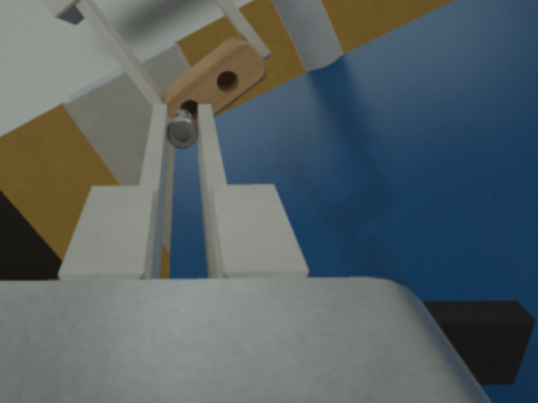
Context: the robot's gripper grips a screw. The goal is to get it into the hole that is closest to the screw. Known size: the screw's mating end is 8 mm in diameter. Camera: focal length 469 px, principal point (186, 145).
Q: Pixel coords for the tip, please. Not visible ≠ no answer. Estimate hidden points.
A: (182, 117)
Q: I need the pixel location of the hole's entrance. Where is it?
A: (190, 110)
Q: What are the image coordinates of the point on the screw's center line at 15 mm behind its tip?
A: (182, 126)
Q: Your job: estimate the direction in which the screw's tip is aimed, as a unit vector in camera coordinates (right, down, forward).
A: [-0.01, -0.29, 0.96]
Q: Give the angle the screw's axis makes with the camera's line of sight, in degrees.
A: 14°
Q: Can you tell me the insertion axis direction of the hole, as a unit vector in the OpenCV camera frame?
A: [-0.01, -0.29, 0.96]
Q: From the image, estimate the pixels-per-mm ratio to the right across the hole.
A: 2.2
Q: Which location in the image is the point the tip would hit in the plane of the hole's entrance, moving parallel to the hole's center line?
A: (182, 116)
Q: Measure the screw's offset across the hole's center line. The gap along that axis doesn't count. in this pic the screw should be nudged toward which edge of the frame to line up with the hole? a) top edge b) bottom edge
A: a
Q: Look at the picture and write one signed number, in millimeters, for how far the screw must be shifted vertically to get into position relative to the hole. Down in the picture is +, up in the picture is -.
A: -2.8 mm
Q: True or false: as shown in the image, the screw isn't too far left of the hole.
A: False
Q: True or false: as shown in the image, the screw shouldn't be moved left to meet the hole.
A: True
